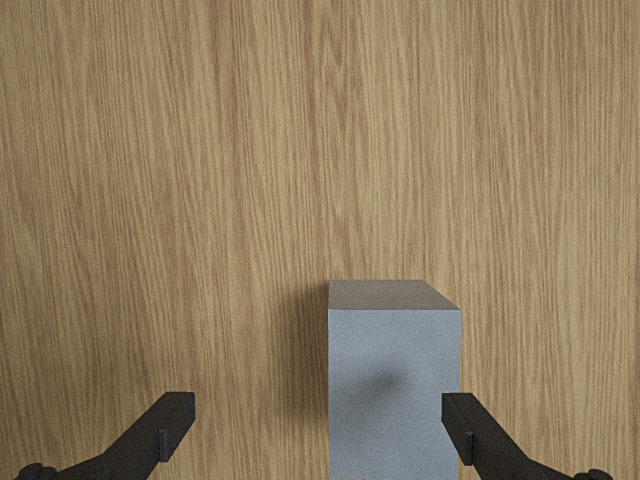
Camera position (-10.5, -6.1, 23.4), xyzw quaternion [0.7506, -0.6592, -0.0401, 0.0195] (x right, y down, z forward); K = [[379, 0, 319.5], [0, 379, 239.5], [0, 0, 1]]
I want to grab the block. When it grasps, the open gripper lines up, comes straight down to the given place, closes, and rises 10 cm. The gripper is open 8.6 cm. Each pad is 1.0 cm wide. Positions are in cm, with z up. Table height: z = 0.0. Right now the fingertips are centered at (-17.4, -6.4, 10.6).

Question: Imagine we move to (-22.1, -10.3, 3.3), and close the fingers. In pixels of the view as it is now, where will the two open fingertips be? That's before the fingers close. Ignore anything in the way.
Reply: (302, 428) and (460, 429)

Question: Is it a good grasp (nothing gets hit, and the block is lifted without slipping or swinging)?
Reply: Yes

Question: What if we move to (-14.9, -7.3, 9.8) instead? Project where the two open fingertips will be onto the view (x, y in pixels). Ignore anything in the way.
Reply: (233, 333) and (469, 332)

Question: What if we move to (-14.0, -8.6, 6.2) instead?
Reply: (283, 294) and (472, 293)

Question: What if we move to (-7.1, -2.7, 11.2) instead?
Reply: (105, 92) and (377, 85)

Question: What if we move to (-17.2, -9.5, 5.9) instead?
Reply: (294, 359) and (478, 359)
